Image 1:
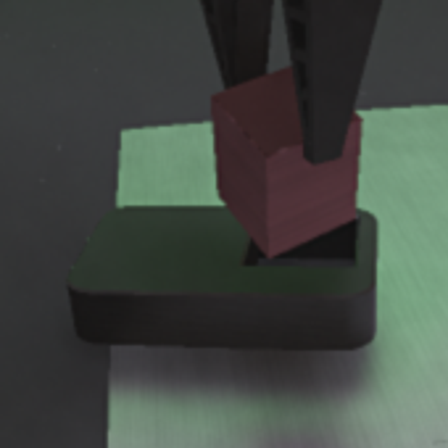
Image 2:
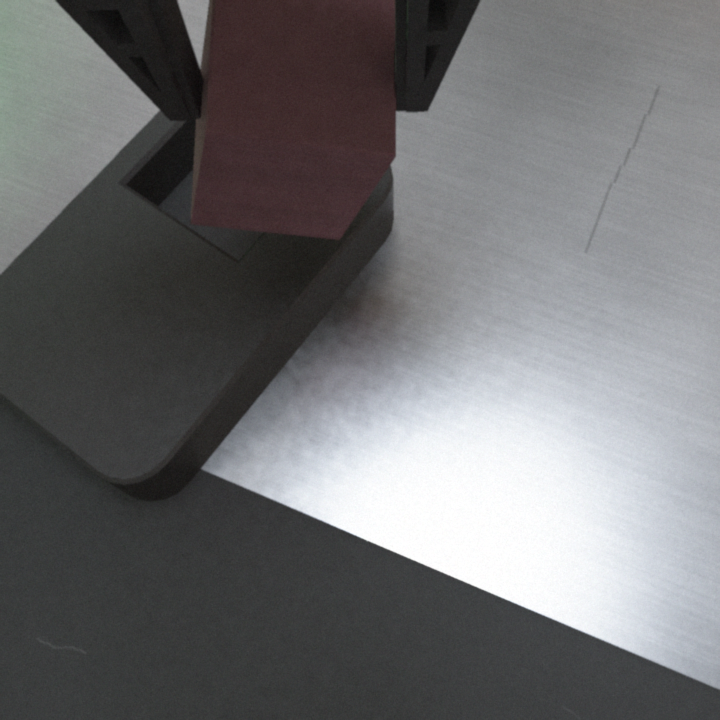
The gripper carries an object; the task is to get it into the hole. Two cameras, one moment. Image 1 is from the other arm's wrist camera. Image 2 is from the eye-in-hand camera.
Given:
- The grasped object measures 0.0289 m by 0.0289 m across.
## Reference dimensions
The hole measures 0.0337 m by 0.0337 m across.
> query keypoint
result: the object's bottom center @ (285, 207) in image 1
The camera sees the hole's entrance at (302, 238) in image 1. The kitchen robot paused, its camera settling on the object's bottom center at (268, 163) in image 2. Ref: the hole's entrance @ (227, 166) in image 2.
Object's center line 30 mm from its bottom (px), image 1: (285, 128)
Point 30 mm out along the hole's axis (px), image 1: (300, 150)
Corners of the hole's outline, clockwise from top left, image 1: (256, 214), (357, 215), (354, 265), (242, 264)
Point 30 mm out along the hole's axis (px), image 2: (196, 75)
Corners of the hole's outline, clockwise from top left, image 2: (219, 82), (331, 150), (237, 258), (124, 182)
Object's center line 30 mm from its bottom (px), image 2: (296, 83)
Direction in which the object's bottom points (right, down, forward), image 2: [-0.26, 0.20, 0.94]
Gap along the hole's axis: 20 mm
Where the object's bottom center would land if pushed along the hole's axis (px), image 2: (282, 215)
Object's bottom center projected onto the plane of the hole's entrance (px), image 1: (287, 267)
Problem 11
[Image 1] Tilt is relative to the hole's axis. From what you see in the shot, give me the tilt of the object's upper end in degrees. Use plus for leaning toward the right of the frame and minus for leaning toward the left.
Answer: 1.6°
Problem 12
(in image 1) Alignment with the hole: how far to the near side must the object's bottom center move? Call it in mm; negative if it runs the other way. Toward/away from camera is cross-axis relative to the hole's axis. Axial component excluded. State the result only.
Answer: -18
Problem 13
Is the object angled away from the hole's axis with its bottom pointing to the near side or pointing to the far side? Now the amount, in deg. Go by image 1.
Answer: Far side, 19.5°
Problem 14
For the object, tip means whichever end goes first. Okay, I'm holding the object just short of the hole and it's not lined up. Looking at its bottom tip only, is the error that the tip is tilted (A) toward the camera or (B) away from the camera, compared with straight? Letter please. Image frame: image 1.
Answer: B
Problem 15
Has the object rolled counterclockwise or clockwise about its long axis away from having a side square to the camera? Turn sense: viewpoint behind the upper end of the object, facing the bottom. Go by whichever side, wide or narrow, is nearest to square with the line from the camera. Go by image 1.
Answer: Counterclockwise
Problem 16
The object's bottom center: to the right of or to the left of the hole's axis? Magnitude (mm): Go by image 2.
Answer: Right, 8 mm
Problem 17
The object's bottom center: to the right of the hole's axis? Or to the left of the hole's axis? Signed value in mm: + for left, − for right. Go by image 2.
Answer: -8
